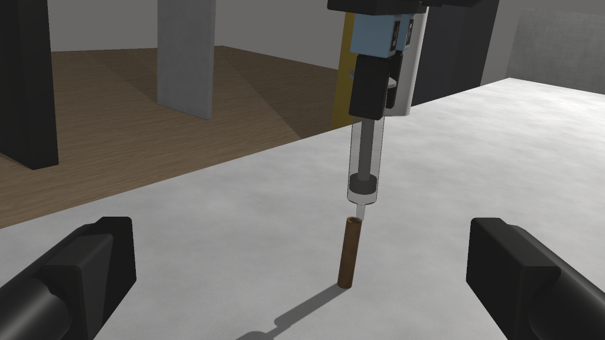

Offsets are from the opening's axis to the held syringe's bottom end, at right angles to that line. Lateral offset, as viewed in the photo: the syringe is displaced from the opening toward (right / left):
Right

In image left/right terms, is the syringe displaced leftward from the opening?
No

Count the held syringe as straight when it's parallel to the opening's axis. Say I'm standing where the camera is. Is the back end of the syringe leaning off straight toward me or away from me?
Toward

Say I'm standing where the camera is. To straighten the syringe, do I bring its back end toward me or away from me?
Away

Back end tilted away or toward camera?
toward

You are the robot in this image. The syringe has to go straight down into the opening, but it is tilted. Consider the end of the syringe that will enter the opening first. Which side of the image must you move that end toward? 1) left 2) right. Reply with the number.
1
